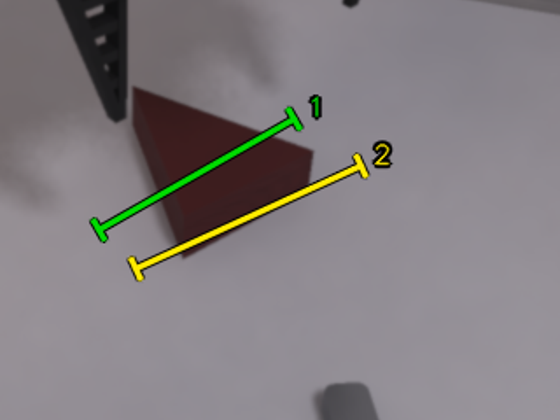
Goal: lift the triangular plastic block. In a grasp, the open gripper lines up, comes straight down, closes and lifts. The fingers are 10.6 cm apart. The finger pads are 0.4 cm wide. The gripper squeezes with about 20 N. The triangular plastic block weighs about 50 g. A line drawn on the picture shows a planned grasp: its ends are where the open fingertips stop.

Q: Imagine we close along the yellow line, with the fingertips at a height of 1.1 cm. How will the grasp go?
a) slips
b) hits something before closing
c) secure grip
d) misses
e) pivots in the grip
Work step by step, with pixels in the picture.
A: Open fingertips: (135, 268) and (360, 165)
Way in: clear.
Between the pads: nothing. They close 0.2 cm to the side of it.
Answer: d
